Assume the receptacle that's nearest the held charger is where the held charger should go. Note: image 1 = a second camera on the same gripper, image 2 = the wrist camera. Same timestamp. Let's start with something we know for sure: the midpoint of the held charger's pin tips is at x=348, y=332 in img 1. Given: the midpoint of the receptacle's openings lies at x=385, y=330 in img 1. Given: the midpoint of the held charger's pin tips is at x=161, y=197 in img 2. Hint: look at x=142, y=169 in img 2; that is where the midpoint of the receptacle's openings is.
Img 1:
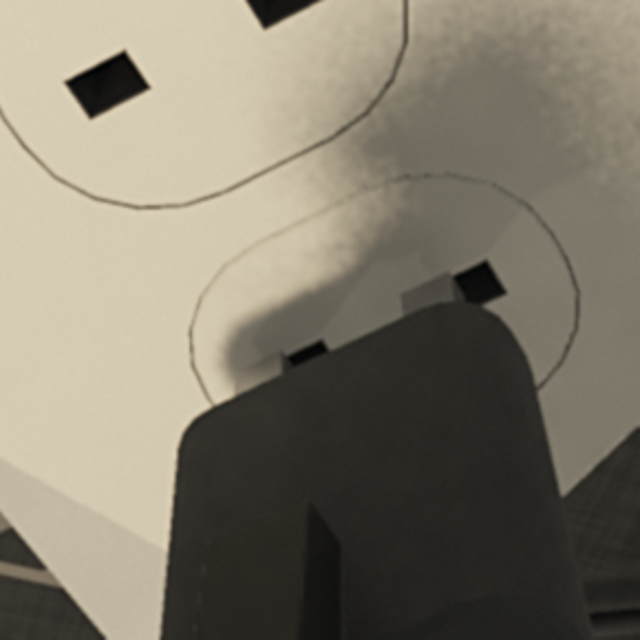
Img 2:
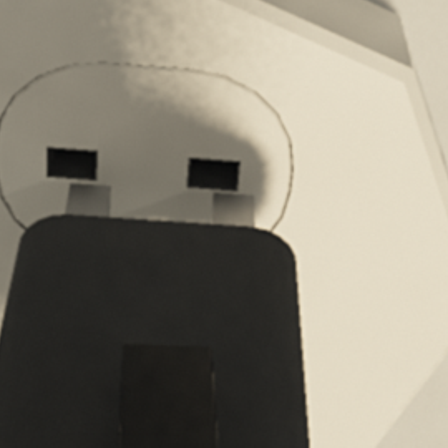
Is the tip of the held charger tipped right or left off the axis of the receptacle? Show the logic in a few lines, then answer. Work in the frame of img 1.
Tip at x=348, y=332
30 mm back along its center line: x=359, y=506
If it were straight, that would be at x=369, y=514
The difference has a component of 9.4 px left
At about 9.95 px/mm, that's 9.4 / 9.95 = 0.9 mm
Its back end leans asin(0.9 / 30) = 2° that way, so its tip points right
Final answer: right
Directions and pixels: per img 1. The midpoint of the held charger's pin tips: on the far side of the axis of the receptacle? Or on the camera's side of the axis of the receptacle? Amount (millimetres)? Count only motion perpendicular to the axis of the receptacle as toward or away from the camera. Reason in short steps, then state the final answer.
Img 1: tip at x=348, y=332, receptacle at x=385, y=330
Img 2: tip at x=161, y=197, receptacle at x=142, y=169
Let g be the gap along the axis, d the offset away from img 1's camera, and s the offset to the right in img 1
s ≈ -4.3 mm
In img 1 it looks -0.4 mm out along the axis: 0.6 g + 0.8 d + 0.01 s = -0.4
In img 2 it looks 3.9 mm out along the axis: 0.58 g - 0.78 d - 0.25 s = 3.9
Solving: g = 2.1 mm, d = -2.0 mm
Final answer: camera's side, 2.0 mm
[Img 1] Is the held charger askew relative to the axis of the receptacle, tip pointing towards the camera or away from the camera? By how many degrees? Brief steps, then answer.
Tip at x=348, y=332
30 mm back along its center line: x=359, y=506
If it were straight, that would be at x=369, y=514
The difference has a component of 8.6 px towards the camera
At about 7.69 px/mm, that's 8.6 / 7.69 = 1.1 mm
Its back end leans asin(1.1 / 30) = 2° that way, so its tip points away from the camera
Final answer: away, 2°
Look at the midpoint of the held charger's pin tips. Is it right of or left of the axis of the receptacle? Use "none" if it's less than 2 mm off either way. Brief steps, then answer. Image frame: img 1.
Tip at x=348, y=332, receptacle at x=385, y=330
Gap along the axis ≈ 2.1 mm
Pushed straight in, it lands at x=347, y=321
Its miss has a component of 36.3 px left
Scale that way ≈ 8.43 px/mm
Offset = 36.3 / 8.43 = 4.3 mm
Final answer: left
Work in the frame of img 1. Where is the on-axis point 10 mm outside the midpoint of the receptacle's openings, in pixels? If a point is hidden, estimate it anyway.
x=393, y=383
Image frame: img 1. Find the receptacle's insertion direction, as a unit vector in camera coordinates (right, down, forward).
[-0.06, -0.41, 0.91]
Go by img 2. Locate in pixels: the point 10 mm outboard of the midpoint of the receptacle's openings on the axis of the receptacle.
x=137, y=208
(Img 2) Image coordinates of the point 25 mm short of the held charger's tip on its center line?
x=153, y=314
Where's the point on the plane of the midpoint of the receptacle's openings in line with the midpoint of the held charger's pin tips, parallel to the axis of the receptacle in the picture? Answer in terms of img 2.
x=162, y=189
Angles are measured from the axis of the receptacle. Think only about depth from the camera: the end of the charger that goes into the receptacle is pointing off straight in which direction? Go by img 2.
Toward the camera
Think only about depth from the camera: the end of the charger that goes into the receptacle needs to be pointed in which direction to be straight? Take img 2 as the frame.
Away from the camera
